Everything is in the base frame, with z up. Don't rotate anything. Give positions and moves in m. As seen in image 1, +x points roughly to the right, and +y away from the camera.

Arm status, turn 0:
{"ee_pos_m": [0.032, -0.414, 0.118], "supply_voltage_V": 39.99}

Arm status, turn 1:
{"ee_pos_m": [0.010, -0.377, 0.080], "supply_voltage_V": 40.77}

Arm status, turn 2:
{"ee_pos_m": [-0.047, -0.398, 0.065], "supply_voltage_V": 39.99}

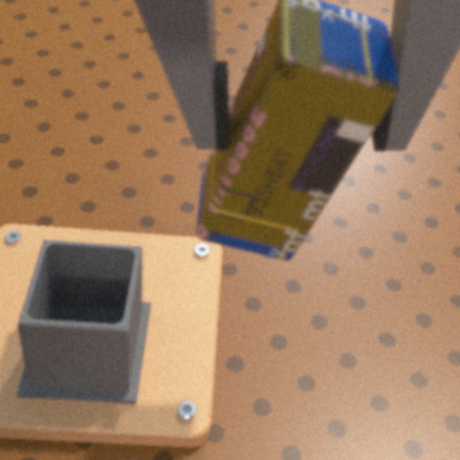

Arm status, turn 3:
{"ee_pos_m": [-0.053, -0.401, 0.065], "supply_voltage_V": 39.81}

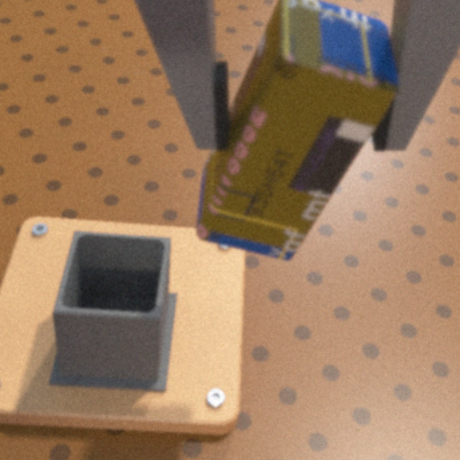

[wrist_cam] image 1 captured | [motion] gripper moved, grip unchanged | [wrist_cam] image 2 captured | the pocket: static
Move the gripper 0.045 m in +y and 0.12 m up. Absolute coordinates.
[-0.053, -0.356, 0.185]
